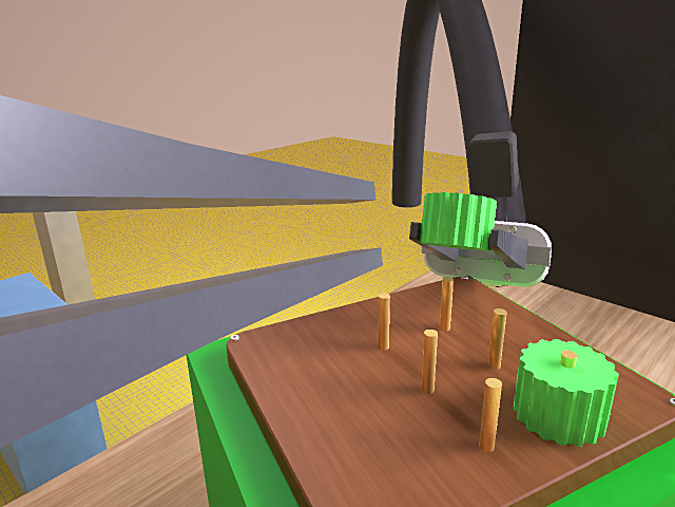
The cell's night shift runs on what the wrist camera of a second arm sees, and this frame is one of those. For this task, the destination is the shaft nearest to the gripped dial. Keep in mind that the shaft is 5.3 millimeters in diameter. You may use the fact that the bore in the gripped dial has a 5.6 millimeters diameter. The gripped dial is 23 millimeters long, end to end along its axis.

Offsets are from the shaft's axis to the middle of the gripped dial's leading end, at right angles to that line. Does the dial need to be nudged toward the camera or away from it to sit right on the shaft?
Toward it

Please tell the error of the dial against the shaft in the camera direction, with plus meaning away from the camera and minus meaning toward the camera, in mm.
+3.4 mm

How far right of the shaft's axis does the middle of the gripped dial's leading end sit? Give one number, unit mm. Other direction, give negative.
+2.2

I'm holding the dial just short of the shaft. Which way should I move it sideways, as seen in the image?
Left.

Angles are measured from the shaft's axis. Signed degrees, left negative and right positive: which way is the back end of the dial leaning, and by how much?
+2.5°

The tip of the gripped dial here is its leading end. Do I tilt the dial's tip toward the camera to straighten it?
No.

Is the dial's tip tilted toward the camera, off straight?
Yes.
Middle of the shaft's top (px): [447, 279]
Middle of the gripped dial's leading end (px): [454, 246]
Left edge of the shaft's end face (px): [442, 278]
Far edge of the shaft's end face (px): [448, 276]
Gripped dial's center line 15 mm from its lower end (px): [458, 215]
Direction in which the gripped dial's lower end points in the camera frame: [-0.12, 0.99, -0.03]
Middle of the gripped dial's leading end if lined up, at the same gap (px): [449, 249]
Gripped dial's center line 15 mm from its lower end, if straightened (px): [456, 216]
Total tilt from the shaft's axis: 24.8°
